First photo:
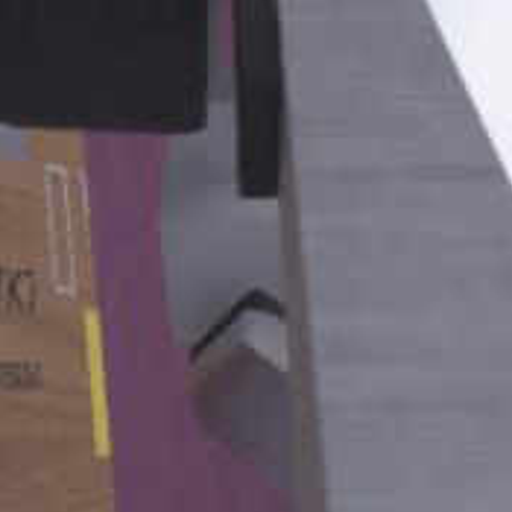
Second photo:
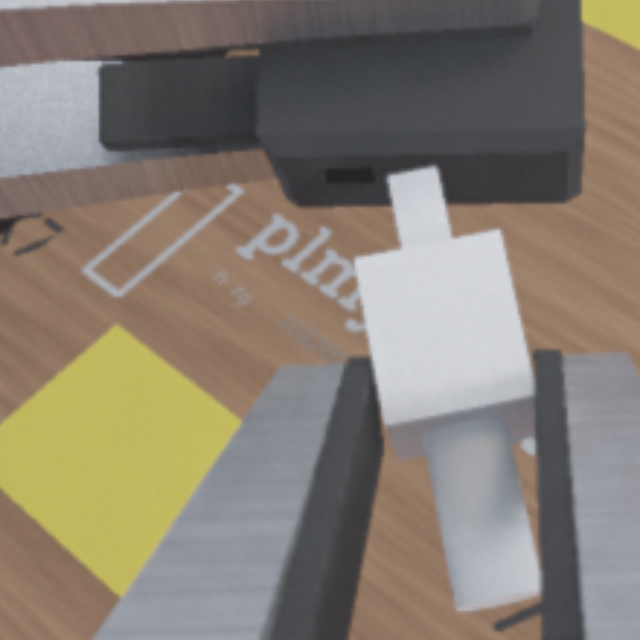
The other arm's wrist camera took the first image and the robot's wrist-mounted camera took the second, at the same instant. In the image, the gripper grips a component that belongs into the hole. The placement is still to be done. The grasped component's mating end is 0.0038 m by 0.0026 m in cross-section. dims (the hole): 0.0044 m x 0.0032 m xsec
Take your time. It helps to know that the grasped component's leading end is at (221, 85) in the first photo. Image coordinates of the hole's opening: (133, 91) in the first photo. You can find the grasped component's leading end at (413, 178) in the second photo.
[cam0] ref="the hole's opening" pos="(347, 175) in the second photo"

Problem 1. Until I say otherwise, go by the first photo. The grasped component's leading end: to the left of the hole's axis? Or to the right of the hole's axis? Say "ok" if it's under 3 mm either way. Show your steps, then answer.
Tip at (221, 85), hole at (133, 91)
Gap along the axis ≈ 2.7 mm
Pushed straight in, it lands at (221, 52)
Its miss has a component of 88.0 px to the right
Scale that way ≈ 14.44 px/mm
Offset = 88.0 / 14.44 = 6.1 mm
Final answer: right
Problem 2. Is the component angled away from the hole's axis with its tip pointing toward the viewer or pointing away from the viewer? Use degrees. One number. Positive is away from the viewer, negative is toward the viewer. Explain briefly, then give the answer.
Tip at (221, 85)
20 mm back along its center line: (238, 281)
If it were straight, that would be at (219, 316)
The difference has a component of 30.7 px away from the viewer
At about 8.36 px/mm, that's 30.7 / 8.36 = 3.7 mm
Its rear end leans asin(3.7 / 20) = 11° that way, so its tip points toward the viewer
Final answer: -11
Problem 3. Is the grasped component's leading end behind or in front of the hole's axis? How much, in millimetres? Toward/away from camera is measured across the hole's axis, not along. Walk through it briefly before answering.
The first photo: tip at (221, 85), hole at (133, 91)
The second photo: tip at (413, 178), hole at (347, 175)
Let g be the gap along the axis, d the offset away from the first photo's camera, and s the offset to the right in the first photo
s ≈ 6.1 mm
In the first photo it looks -0.3 mm out along the axis: 0.86 g - 0.5 d + 0.02 s = -0.3
In the second photo it looks 5.1 mm across the axis (right is positive): 1.0 d - 0.04 s = 5.1
Solving: g = 2.6 mm, d = 5.3 mm
Final answer: behind, 5.3 mm
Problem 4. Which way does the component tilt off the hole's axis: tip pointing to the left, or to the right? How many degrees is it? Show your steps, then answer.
Tip at (221, 85)
20 mm back along its center line: (238, 281)
If it were straight, that would be at (219, 316)
The difference has a component of 20.5 px to the right
At about 12.88 px/mm, that's 20.5 / 12.88 = 1.6 mm
Its rear end leans asin(1.6 / 20) = 5° that way, so its tip points to the left
Final answer: left, 5 deg
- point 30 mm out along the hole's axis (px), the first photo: (139, 446)
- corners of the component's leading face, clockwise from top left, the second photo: (387, 175), (436, 166), (438, 181), (391, 190)
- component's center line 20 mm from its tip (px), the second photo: (462, 418)
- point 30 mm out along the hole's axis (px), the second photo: (341, 538)
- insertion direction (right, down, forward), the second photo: [-0.02, -0.97, 0.26]
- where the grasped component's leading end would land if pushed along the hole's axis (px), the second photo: (413, 146)
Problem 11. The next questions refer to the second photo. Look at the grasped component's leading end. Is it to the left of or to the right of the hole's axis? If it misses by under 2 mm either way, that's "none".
right
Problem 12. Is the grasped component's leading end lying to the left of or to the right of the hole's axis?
right
